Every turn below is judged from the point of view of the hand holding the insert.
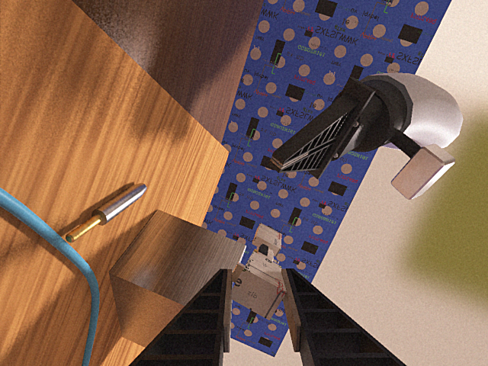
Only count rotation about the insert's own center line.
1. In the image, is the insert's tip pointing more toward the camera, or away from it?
away
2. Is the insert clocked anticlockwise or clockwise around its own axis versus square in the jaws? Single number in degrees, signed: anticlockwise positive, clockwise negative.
-27
